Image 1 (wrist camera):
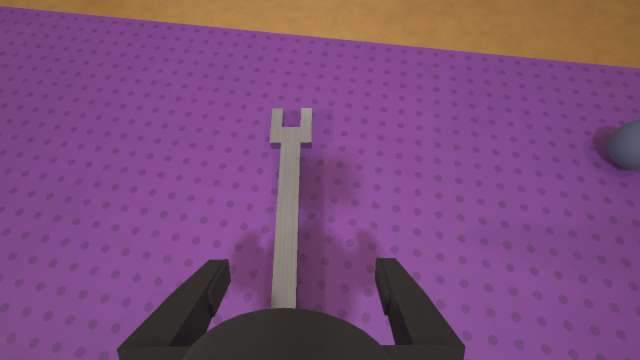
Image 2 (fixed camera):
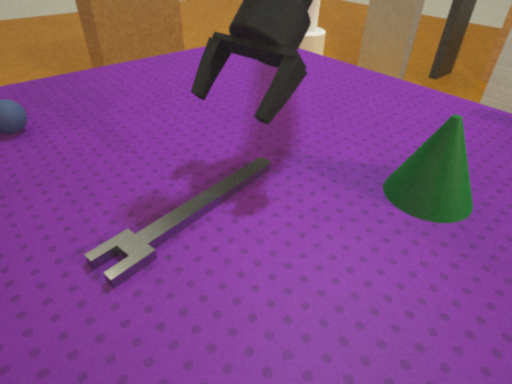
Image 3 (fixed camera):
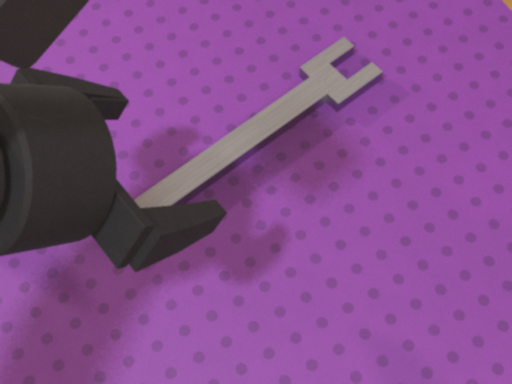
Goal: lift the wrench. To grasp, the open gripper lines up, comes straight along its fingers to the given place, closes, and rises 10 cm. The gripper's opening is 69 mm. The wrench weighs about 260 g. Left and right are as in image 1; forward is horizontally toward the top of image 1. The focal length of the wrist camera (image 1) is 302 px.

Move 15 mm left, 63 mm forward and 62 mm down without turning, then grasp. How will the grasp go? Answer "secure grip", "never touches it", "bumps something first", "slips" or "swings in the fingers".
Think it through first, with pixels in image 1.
Open fingertips: [243, 200] and [335, 199]
Their height above the table: 13 mm
Way in: clear.
The fingers overlap it by 2 mm from their tips.
Width at the pads: 15 mm
Once gripped, the pads press on it head-on.
Weight: about 260 g
Center of mass: [288, 200]
The pads can hold that.
Answer: secure grip

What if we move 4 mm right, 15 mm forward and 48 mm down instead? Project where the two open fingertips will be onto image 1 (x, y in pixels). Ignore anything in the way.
[259, 260] and [367, 259]

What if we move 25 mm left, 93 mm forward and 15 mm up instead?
[201, 98] and [321, 97]

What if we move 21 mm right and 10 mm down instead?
[277, 273] and [414, 272]

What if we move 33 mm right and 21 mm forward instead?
[299, 226] and [436, 225]

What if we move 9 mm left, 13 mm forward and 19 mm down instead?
[225, 252] and [350, 251]

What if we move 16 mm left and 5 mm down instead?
[200, 272] and [340, 270]

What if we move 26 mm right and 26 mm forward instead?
[286, 217] and [420, 216]

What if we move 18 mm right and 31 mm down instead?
[277, 280] and [399, 279]
